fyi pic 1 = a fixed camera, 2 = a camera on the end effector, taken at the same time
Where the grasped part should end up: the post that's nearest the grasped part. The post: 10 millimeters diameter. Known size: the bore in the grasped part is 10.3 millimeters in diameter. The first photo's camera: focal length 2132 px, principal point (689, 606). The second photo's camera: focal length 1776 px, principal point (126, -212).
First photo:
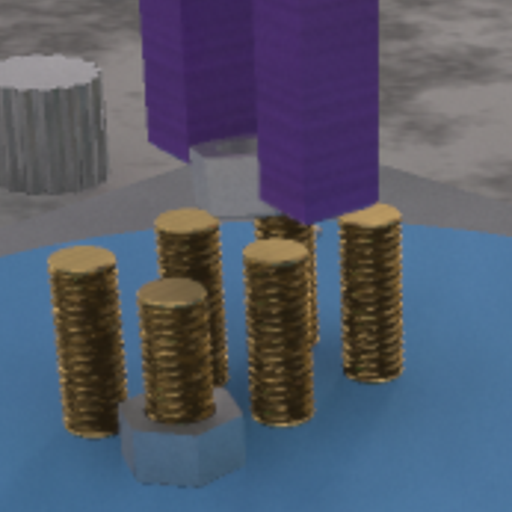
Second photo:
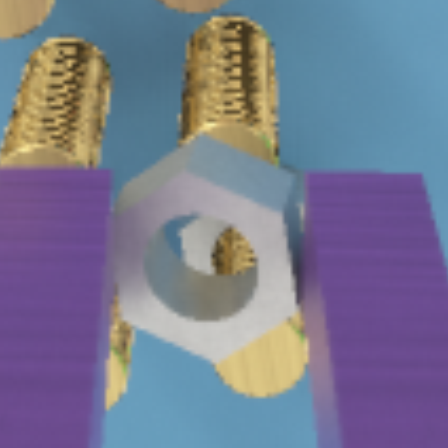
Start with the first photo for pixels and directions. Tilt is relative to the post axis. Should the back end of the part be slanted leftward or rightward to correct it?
It should be slanted rightward.

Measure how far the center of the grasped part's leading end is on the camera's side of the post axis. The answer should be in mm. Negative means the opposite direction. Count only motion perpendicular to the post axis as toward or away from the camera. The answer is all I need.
1

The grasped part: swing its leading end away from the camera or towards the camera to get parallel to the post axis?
away

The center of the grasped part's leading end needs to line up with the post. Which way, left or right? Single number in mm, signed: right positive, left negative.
2

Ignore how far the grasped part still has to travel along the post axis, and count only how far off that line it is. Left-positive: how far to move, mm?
-2 mm

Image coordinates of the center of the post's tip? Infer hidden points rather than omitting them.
(275, 249)

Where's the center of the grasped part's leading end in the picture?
(257, 204)

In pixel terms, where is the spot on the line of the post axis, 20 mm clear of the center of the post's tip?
(269, 118)

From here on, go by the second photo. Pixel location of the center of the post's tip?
(227, 167)

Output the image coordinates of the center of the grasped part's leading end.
(216, 224)

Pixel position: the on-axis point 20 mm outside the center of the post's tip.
(224, 276)

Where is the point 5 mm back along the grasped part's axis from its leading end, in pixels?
(207, 249)

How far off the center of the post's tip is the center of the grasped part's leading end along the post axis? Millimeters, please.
7 mm

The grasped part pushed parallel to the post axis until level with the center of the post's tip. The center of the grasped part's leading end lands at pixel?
(217, 187)

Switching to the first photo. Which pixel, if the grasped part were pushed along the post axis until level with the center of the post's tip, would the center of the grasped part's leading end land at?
(259, 251)

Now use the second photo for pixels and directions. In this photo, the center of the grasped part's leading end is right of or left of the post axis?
left

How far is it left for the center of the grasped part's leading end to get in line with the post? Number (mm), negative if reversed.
-1

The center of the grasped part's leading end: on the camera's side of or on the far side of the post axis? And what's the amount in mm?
far side, 2 mm
